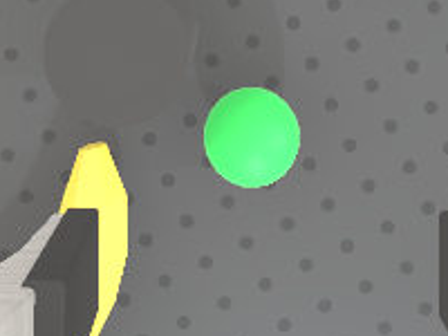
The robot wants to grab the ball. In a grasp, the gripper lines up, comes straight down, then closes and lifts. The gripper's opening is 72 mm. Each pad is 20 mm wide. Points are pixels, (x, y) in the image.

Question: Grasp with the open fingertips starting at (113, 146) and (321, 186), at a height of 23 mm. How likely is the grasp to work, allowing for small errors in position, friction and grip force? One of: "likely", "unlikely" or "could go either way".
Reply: could go either way
